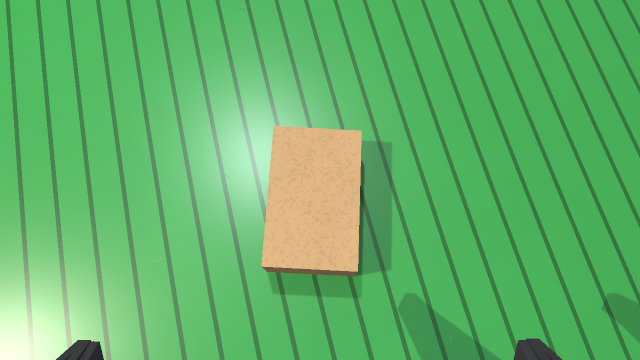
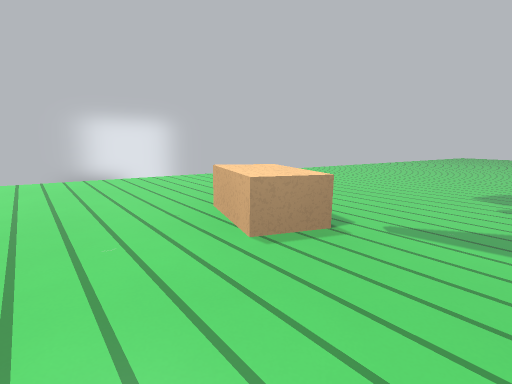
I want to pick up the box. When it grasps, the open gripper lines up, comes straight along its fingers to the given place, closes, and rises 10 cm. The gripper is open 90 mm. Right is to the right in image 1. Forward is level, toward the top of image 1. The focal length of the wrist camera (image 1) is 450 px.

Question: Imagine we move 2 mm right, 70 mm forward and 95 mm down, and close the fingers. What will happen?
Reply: The fingers miss it, and close on air.

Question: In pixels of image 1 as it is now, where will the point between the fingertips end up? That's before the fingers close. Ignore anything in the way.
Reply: (316, 176)

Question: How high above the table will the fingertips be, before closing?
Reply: 34 mm

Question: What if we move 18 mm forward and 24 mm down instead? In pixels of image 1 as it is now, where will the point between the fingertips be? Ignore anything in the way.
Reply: (311, 279)

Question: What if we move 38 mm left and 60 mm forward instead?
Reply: (165, 102)
